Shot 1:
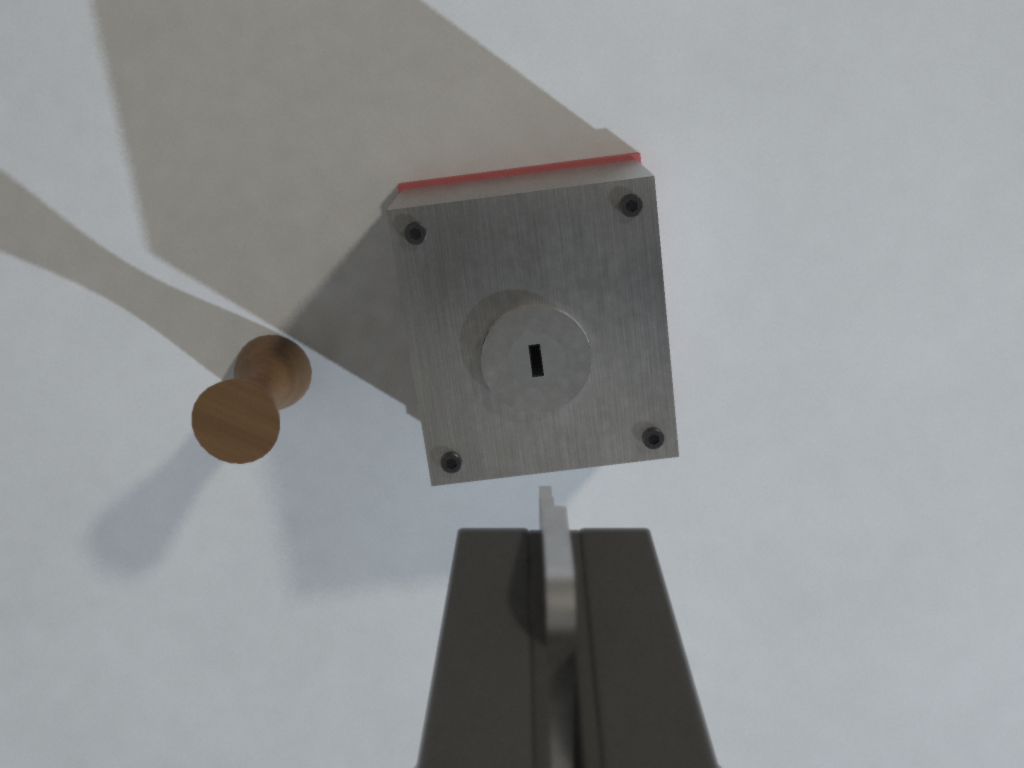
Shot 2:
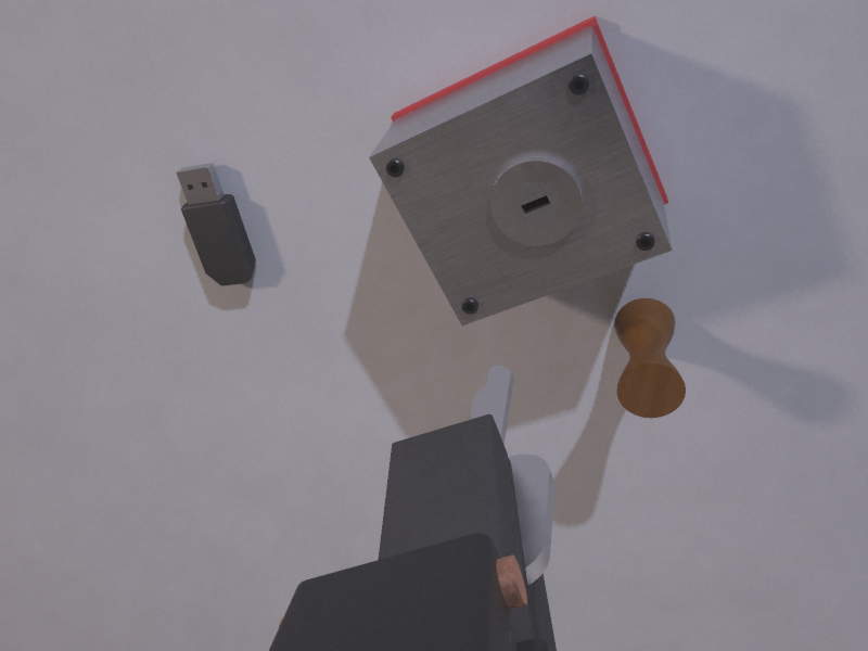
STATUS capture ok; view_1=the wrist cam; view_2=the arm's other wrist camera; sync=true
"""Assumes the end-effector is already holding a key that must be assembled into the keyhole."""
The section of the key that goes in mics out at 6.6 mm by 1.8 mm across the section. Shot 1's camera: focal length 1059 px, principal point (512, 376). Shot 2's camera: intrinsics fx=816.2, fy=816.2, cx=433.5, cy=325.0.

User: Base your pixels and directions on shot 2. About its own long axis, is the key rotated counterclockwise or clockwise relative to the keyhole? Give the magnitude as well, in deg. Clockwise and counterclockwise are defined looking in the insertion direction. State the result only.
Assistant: clockwise, 7°
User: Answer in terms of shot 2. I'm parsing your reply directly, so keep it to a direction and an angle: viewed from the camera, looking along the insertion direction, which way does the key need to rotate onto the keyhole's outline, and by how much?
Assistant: counterclockwise 7°
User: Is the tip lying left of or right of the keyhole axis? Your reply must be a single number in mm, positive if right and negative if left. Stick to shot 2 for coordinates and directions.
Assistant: -2.0
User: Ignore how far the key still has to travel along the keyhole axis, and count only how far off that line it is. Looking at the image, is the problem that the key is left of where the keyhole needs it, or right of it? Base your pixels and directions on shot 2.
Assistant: It's left of it.
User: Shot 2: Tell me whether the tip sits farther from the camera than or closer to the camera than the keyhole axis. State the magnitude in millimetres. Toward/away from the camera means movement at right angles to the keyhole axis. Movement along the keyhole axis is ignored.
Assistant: farther, 1.4 mm
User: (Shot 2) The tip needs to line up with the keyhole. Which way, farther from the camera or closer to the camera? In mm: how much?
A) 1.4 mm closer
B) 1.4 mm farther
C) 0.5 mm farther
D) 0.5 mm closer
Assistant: A
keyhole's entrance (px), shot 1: (536, 360)
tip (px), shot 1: (544, 492)
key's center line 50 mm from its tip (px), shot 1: (559, 685)
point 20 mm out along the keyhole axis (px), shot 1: (538, 388)
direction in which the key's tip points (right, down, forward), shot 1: [0.00, -0.29, 0.96]
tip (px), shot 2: (497, 369)
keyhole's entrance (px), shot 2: (535, 204)
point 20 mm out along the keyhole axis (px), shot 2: (530, 236)
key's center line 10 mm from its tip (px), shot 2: (491, 401)
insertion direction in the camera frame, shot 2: [0.17, -0.51, 0.84]
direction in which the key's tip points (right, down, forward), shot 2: [0.17, -0.51, 0.84]
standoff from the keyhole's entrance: 77.8 mm
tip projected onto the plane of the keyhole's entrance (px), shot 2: (527, 208)
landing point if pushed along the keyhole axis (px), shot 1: (534, 350)
